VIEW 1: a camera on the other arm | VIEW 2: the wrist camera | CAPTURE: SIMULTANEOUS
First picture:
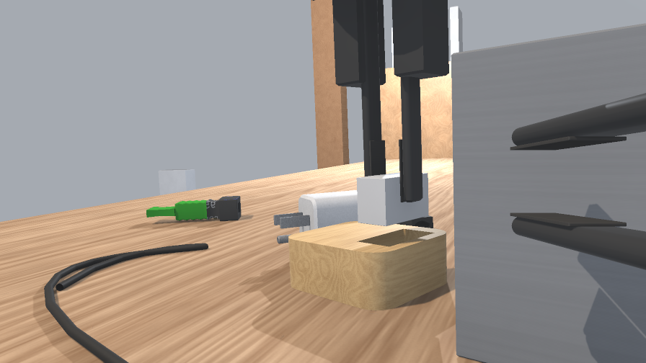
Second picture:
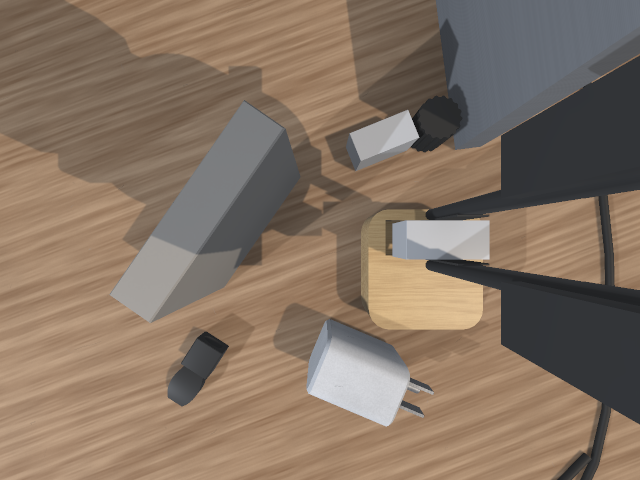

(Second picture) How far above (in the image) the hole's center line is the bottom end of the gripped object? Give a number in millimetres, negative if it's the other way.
-1.2
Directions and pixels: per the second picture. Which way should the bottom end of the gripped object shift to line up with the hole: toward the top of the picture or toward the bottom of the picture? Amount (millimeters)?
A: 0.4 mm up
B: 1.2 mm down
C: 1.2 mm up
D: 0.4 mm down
C
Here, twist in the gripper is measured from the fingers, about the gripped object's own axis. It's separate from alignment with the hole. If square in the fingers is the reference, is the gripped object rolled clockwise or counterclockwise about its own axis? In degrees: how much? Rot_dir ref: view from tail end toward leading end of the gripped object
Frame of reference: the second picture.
0.0°
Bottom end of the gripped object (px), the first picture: [394, 219]
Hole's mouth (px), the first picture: [397, 236]
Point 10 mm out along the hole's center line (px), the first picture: [396, 216]
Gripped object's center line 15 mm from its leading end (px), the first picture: [393, 187]
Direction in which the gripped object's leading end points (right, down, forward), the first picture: [0.04, 1.00, 0.08]
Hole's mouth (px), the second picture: [420, 237]
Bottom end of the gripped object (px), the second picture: [427, 240]
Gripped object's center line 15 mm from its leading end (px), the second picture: [441, 239]
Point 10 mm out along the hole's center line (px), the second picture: [428, 237]
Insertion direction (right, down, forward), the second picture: [0.00, 0.00, 1.00]
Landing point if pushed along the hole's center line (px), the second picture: [420, 240]
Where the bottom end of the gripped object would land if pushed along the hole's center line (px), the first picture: [394, 236]
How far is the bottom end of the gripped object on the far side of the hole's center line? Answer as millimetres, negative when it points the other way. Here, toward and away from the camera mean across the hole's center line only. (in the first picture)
0.7
